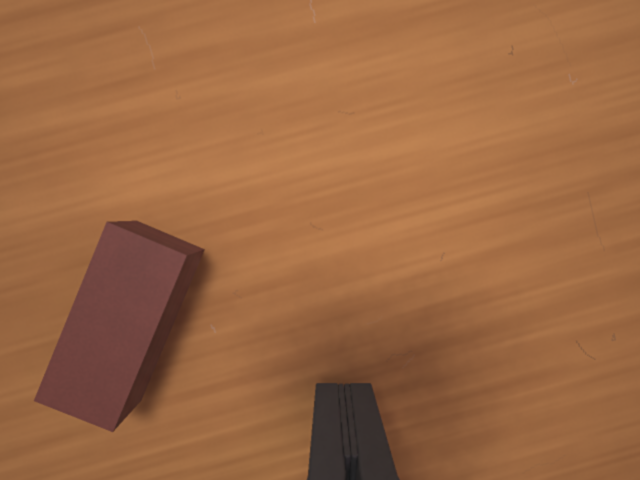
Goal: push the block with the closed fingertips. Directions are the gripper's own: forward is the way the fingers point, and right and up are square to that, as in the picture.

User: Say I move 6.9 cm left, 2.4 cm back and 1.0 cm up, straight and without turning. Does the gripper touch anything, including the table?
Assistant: No
